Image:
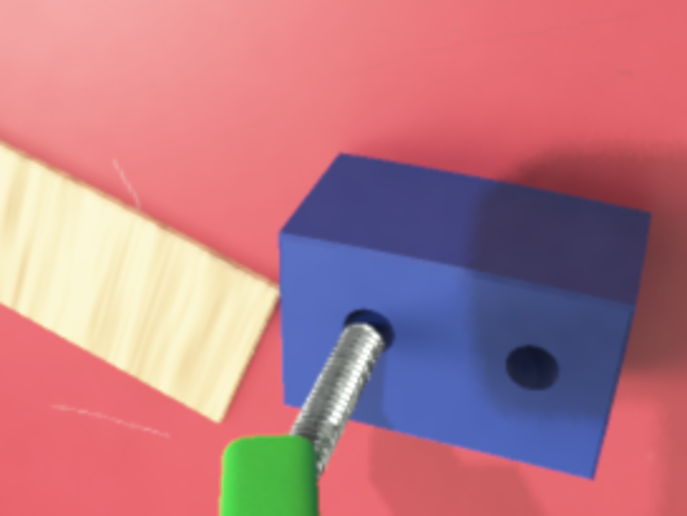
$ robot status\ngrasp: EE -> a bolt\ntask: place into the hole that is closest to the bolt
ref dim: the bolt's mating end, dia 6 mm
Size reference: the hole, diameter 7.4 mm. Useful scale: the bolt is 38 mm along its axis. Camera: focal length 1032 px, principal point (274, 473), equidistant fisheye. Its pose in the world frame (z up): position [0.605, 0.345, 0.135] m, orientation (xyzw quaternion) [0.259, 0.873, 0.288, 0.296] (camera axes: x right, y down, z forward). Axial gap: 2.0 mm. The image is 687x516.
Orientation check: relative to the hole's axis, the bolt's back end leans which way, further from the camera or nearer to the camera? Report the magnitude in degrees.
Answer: Further, 5°
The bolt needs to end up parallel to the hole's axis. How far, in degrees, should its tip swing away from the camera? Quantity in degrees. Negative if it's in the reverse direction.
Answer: 5
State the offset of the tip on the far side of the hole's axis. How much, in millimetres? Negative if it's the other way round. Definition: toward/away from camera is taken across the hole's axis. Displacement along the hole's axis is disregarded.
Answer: 0.1
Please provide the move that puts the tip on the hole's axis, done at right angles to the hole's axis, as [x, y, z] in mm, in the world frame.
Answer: [-0.1, 0.1, 0.0]
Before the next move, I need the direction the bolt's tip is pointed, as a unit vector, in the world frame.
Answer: [-0.07, -0.06, -1.00]
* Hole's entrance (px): (369, 331)
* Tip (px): (363, 339)
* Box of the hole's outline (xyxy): [343, 308, 394, 353]
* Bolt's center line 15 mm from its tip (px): (325, 415)
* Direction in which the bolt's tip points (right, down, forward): [0.38, -0.72, 0.59]
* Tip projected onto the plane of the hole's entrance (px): (368, 331)
